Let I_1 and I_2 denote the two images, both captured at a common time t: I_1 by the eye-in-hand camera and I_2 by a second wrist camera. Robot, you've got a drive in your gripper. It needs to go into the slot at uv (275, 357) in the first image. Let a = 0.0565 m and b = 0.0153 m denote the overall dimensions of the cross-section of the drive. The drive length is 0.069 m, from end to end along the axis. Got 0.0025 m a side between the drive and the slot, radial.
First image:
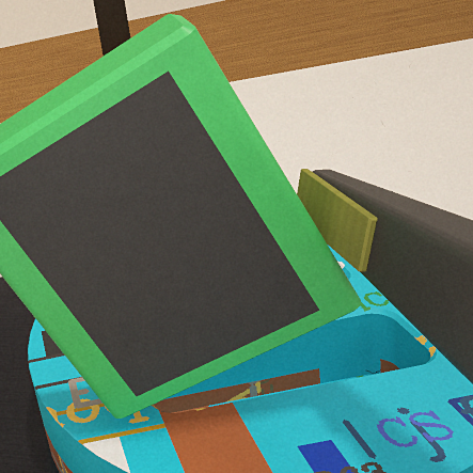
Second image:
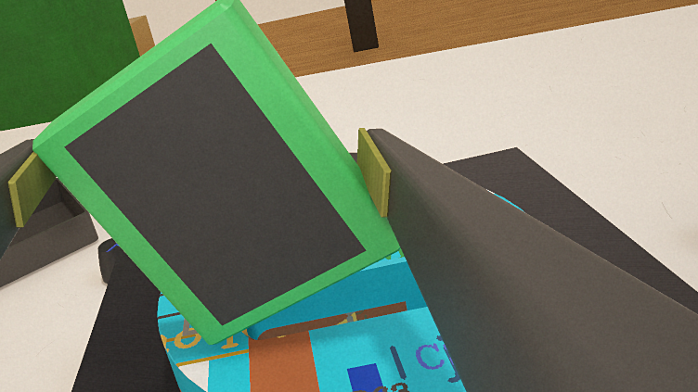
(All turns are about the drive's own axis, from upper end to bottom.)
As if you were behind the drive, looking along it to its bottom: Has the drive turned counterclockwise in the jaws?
No

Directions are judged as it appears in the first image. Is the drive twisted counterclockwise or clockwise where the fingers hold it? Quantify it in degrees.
6° clockwise

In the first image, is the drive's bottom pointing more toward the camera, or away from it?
Away
